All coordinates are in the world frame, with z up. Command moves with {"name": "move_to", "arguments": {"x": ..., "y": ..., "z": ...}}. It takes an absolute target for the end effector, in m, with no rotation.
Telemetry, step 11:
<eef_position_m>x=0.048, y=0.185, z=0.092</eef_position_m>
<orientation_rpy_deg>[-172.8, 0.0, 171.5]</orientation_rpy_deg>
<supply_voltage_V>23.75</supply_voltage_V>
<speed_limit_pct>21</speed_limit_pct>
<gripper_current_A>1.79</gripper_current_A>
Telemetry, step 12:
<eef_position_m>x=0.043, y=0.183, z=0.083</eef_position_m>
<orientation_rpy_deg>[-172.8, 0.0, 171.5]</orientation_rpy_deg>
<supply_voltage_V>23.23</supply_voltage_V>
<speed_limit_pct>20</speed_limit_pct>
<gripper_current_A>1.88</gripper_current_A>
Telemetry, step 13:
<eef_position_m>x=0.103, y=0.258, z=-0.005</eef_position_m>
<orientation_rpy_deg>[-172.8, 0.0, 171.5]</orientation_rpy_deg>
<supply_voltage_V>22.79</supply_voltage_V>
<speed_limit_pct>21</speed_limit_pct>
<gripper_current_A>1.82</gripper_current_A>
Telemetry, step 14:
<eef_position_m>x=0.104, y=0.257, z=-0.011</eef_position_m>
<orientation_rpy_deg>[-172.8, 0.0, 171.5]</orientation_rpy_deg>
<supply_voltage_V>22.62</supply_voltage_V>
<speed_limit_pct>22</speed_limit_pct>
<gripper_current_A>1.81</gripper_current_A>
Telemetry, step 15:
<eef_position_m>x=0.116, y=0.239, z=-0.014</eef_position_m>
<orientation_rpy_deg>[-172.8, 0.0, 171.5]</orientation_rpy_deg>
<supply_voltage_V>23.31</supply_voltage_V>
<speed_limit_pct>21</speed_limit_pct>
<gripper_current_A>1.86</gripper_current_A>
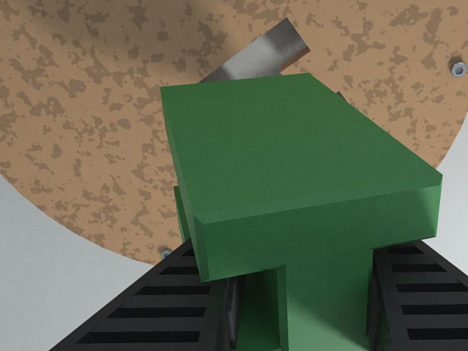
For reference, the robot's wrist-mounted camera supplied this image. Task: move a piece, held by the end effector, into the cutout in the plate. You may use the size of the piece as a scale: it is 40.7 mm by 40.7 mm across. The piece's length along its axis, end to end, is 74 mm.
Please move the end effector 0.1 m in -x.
{"name": "move_to", "arguments": {"x": 0.016, "y": 0.239, "z": -0.014}}

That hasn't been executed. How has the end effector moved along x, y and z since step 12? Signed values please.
x=0.073, y=0.056, z=-0.097
